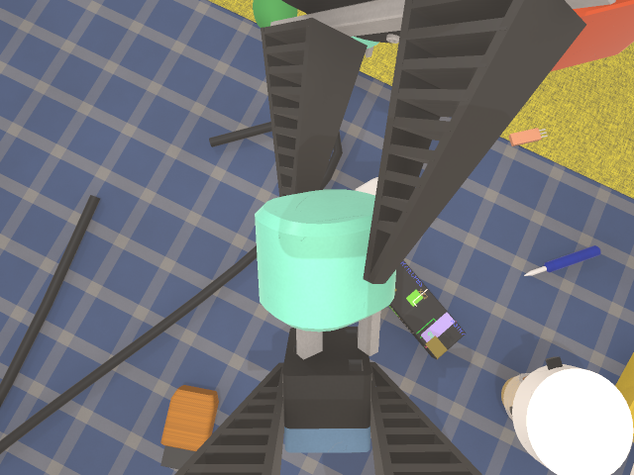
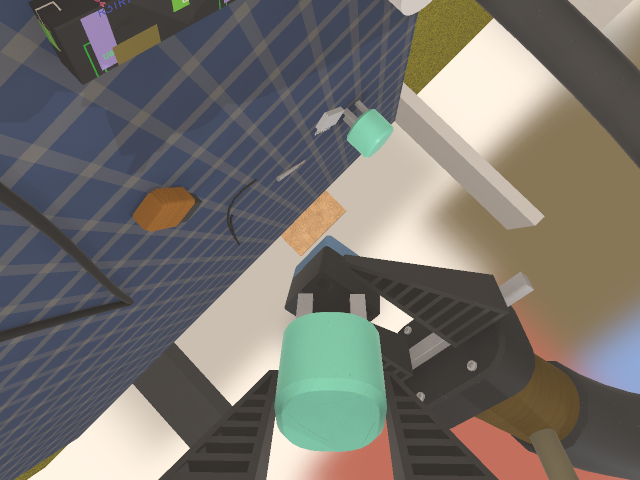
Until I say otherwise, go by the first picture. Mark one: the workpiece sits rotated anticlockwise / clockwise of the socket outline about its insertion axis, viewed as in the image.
anticlockwise

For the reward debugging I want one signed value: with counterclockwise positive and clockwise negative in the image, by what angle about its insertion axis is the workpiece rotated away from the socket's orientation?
38°

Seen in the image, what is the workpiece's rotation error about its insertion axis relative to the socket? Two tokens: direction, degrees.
anticlockwise 38

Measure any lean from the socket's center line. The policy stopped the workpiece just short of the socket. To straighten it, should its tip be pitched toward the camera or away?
Its tip should be pitched toward the camera.

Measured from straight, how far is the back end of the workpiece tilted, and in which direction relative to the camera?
6°, toward the camera
